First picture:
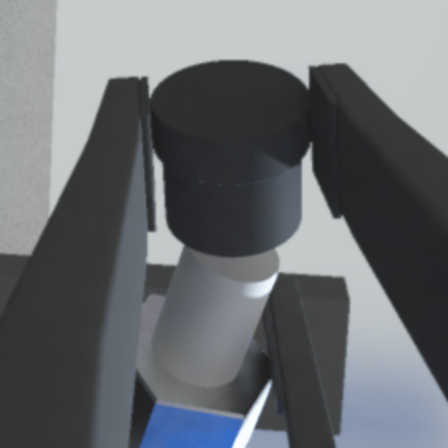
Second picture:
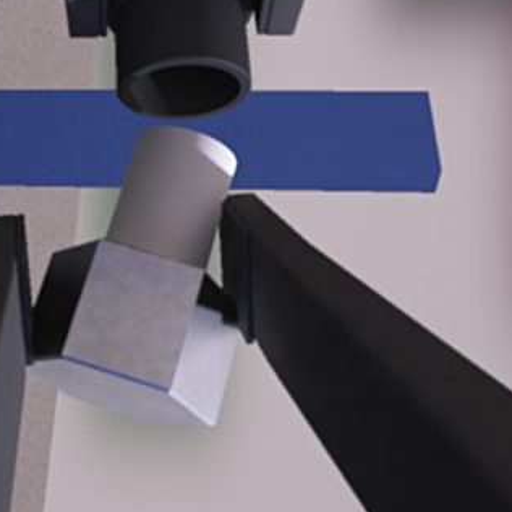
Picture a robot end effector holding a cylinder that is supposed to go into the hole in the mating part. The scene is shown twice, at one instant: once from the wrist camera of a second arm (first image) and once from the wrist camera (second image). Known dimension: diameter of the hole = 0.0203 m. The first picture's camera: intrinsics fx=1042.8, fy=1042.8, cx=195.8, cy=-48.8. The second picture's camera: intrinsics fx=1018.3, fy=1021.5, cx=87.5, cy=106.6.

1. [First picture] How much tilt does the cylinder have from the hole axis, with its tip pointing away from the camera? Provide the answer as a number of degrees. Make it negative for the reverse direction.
+1
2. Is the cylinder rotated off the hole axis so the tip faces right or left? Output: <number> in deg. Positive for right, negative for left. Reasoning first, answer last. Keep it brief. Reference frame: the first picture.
Tip at (233, 249)
30 mm back along its center line: (187, 373)
If it were straight, that would be at (237, 376)
The difference has a component of 49.5 px left
At about 5.15 px/mm, that's 49.5 / 5.15 = 9.6 mm
Its rear end leans asin(9.6 / 30) = 19° that way, so its tip points right
So: +19
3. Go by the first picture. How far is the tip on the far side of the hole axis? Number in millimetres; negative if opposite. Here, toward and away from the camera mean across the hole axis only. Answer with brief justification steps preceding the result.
The first picture: tip at (233, 249), hole at (233, 215)
The second picture: tip at (186, 151), hole at (184, 91)
Let g be the gap along the axis, d the offset away from the first picture's camera, and s the offset to the right in the first picture
s ≈ -0.2 mm
In the first picture it looks 6.1 mm out along the axis: 0.81 g - 0.59 d = 6.1
In the second picture it looks 10.6 mm out along the axis: 0.89 g + 0.45 d + 0.02 s = 10.6
Solving: g = 10.1 mm, d = 3.6 mm
So: +3.6
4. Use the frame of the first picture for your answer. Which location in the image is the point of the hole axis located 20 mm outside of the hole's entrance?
(236, 305)
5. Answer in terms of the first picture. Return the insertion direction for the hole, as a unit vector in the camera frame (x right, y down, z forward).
[-0.04, -0.93, -0.37]
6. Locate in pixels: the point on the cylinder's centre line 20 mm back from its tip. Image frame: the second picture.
(154, 255)
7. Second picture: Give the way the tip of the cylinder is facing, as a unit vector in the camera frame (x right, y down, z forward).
[0.30, -0.85, 0.42]
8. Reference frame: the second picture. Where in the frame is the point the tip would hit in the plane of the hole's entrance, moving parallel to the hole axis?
(182, 100)
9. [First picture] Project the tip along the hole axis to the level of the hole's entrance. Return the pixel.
(232, 203)
